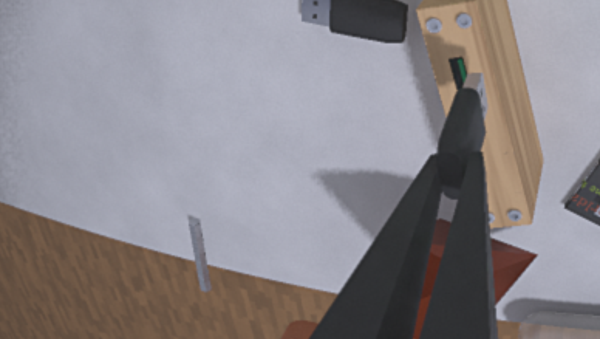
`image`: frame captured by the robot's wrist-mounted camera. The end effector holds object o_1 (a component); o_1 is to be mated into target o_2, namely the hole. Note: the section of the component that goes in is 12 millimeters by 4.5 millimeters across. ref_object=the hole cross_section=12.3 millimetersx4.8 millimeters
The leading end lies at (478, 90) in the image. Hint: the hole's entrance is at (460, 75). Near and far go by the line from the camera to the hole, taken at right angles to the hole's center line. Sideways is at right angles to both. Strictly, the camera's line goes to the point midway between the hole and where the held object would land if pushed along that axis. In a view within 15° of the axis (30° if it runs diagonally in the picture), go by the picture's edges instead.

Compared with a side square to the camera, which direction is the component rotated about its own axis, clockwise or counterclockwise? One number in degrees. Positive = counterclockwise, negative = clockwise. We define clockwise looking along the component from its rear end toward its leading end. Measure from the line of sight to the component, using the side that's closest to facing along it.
+23
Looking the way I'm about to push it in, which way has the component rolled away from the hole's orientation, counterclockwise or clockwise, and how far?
Clockwise, 6°.
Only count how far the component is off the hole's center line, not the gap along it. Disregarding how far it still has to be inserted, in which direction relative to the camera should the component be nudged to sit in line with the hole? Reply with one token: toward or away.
away
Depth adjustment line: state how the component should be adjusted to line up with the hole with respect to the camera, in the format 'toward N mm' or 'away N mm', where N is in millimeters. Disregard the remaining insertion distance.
away 4.2 mm
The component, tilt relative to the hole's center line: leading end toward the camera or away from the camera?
Toward
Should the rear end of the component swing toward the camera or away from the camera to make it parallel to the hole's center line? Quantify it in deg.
Toward, 4 deg
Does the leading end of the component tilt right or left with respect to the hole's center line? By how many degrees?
Left, 2 deg
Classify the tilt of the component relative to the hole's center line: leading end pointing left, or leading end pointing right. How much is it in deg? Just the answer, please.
Left, 2 deg
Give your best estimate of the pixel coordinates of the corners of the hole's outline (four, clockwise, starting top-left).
(448, 58), (462, 56), (472, 92), (457, 93)
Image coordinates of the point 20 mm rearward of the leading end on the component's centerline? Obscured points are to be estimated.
(465, 129)
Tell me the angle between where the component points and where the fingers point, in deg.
6 deg
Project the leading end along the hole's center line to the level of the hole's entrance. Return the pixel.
(484, 72)
